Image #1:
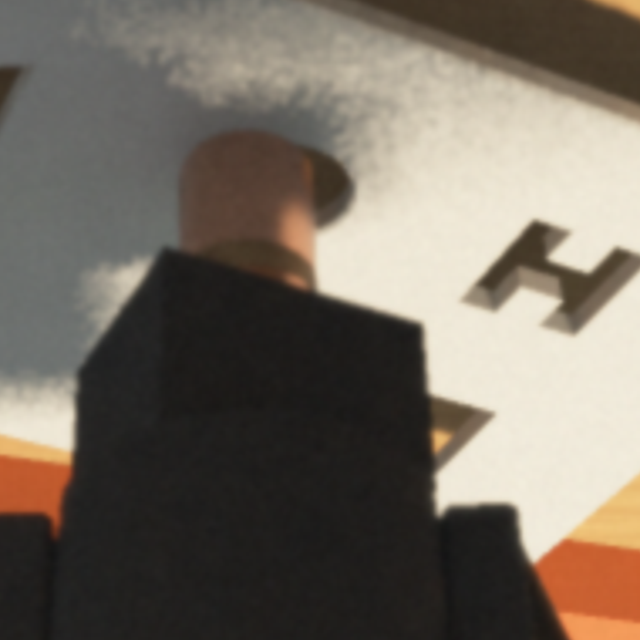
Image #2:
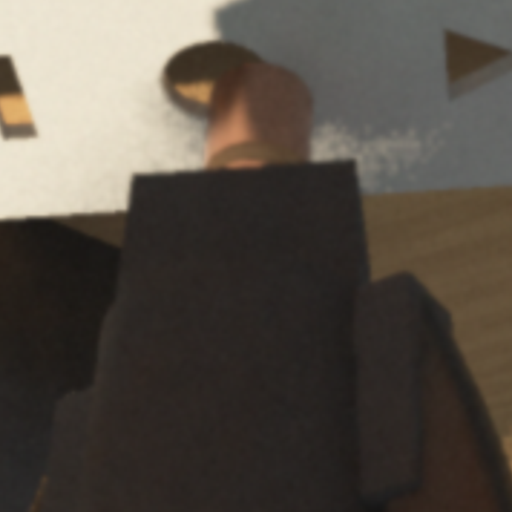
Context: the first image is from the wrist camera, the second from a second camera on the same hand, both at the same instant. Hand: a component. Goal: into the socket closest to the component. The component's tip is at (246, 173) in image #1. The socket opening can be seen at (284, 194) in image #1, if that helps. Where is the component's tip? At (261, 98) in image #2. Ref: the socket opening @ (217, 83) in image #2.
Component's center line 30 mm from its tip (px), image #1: (249, 506)
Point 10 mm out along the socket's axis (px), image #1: (287, 293)
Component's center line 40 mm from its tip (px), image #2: (244, 442)
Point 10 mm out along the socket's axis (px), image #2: (211, 157)
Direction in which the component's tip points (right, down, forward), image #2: [0.04, -0.71, 0.71]
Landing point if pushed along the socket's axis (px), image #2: (261, 93)
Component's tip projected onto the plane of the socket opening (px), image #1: (246, 165)

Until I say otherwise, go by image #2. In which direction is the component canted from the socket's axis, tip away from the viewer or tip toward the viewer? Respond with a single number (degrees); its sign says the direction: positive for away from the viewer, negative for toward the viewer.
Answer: 1

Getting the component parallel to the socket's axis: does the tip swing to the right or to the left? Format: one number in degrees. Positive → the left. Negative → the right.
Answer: 0

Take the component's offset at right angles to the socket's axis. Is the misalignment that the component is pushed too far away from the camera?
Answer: Yes

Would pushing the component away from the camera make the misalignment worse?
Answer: Yes

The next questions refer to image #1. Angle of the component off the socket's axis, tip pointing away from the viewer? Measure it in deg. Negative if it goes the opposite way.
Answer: -1
